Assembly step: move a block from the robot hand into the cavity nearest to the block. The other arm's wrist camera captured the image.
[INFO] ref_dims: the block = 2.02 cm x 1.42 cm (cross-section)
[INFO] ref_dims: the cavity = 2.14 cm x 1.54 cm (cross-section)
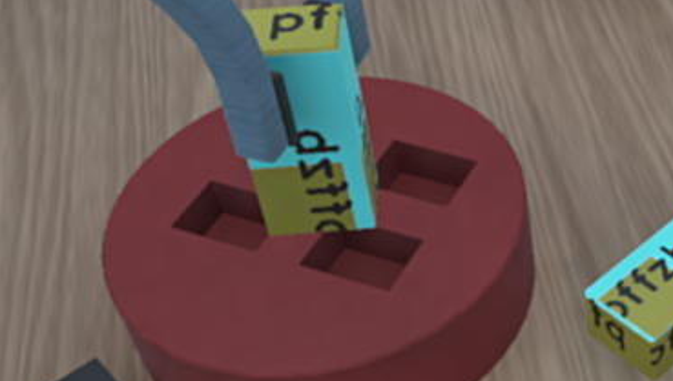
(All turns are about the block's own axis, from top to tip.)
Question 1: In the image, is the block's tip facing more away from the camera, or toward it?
Away
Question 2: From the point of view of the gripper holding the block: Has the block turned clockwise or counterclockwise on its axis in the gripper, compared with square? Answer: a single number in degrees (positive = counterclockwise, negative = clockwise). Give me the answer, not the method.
26
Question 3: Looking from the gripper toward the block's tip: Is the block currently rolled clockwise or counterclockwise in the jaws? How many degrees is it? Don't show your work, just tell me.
Counterclockwise, 26°
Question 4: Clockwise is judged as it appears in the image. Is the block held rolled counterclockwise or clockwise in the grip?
Counterclockwise
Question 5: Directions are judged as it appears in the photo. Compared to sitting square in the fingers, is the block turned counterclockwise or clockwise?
Counterclockwise
